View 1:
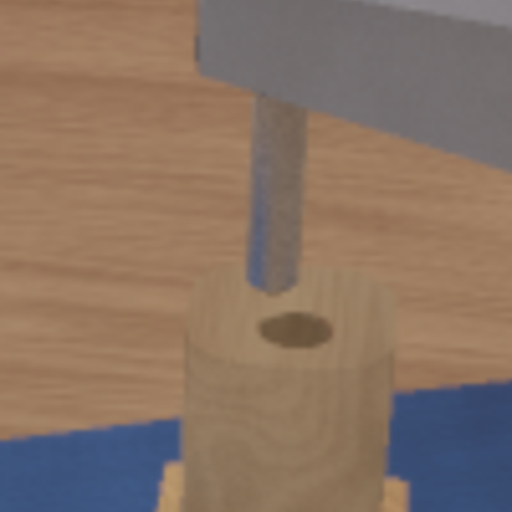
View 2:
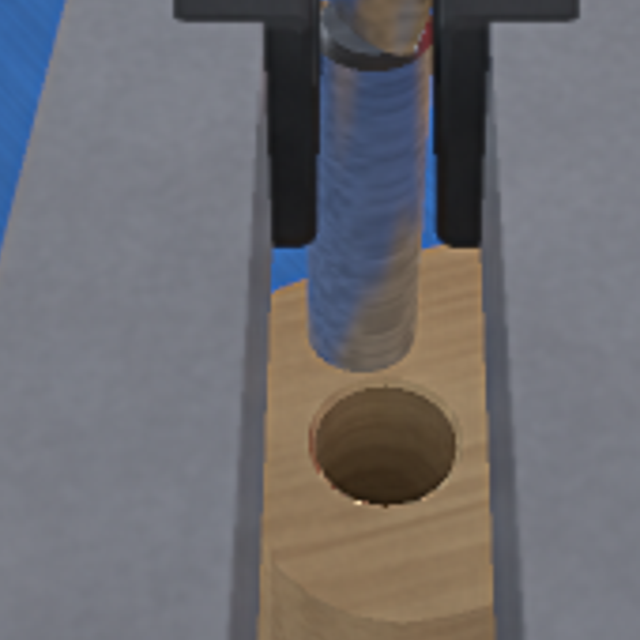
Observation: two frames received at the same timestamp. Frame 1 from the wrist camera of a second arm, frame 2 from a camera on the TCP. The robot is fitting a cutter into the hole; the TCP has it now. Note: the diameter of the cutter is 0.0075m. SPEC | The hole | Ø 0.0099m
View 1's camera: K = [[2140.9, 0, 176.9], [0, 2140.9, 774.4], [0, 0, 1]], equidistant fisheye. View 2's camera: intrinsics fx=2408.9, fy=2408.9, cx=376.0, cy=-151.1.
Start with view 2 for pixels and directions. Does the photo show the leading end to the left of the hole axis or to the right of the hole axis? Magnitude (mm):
Left, 2.0 mm
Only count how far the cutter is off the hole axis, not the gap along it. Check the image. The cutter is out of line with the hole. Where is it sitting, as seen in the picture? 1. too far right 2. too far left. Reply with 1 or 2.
2
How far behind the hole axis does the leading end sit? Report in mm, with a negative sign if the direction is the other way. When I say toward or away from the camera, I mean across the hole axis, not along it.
3.1
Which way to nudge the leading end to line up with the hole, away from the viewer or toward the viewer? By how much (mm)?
Toward, 3.1 mm
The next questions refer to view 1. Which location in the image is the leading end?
(272, 283)
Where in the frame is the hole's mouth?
(295, 329)
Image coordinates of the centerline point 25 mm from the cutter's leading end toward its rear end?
(280, 117)
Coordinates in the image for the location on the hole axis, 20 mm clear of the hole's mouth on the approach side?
(302, 201)
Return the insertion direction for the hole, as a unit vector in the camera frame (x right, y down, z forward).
[-0.02, 0.75, 0.66]
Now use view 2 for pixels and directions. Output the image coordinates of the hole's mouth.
(385, 440)
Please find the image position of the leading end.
(361, 335)
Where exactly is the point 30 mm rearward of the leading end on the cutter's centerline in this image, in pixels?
(372, 18)
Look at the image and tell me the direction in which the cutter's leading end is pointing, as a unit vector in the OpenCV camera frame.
[-0.03, 0.76, 0.65]
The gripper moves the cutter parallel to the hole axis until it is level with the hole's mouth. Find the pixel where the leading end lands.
(358, 403)
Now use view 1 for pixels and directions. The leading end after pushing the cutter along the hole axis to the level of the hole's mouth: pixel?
(269, 330)
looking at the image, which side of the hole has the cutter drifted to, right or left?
left
